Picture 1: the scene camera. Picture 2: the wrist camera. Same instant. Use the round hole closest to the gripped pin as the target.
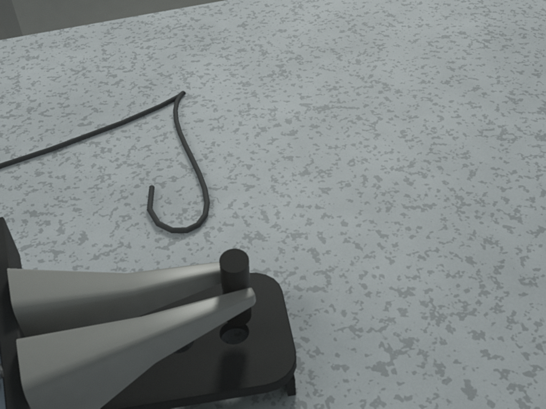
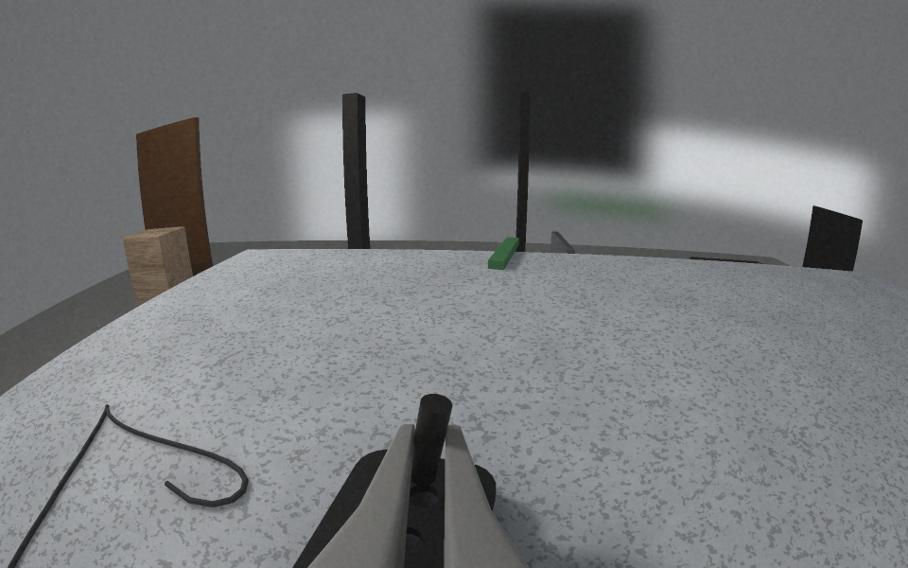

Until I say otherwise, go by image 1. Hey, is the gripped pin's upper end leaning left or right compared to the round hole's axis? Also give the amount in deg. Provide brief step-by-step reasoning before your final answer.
Leading end at [238, 314]
30 mm back along its center line: [234, 264]
If it were straight, that would be at [229, 252]
The difference has a component of 3.1 px right
At about 3.14 px/mm, that's 3.1 / 3.14 = 1.0 mm
Its upper end leans asin(1.0 / 30) = 2° that way, so its leading end points left
Final answer: right, 2 degrees
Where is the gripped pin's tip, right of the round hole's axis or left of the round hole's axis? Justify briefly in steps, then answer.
Leading end at [238, 314], round hole at [234, 332]
Gap along the axis ≈ 8.4 mm
Pushed straight in, it lands at [240, 330]
Its miss has a component of 6.2 px right
Scale that way ≈ 2.8 px/mm
Offset = 6.2 / 2.8 = 2.2 mm
Final answer: right
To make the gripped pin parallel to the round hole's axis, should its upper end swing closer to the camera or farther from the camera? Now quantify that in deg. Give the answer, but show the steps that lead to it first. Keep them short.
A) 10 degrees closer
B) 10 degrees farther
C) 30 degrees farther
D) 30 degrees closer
Leading end at [238, 314]
30 mm back along its center line: [234, 264]
If it were straight, that would be at [229, 252]
The difference has a component of 11.3 px closer to the camera
At about 2.16 px/mm, that's 11.3 / 2.16 = 5.2 mm
Its upper end leans asin(5.2 / 30) = 10° that way, so its leading end points farther from the camera
Final answer: B
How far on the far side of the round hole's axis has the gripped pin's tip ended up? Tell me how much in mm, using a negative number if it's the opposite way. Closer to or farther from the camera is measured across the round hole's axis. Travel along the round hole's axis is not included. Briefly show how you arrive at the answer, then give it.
Image 1: leading end at [238, 314], round hole at [234, 332]
Image 2: leading end at [421, 475], round hole at [423, 495]
Let g be the gap along the axis, d the offset away from image 1's camera, and s the offset to the right in image 1
s ≈ 2.2 mm
In image 1 it looks 5.9 mm out along the axis: 0.64 g + 0.76 d - 0.01 s = 5.9
In image 2 it looks 0.1 mm across the axis (right is positive): -0.94 d + 0.33 s = 0.1
Solving: g = 8.5 mm, d = 0.7 mm
Final answer: 0.7
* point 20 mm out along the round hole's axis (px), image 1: [228, 294]
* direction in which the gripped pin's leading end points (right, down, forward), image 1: [0.00, 0.65, 0.76]
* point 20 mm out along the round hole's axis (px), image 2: [419, 456]
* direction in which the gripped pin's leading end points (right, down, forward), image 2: [-0.18, 0.93, 0.33]
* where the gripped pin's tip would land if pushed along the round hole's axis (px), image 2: [423, 490]
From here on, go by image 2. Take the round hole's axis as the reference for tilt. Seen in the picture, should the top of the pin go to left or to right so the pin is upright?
left
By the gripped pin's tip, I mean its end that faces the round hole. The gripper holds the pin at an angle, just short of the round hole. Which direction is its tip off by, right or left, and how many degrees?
Left, 10 degrees
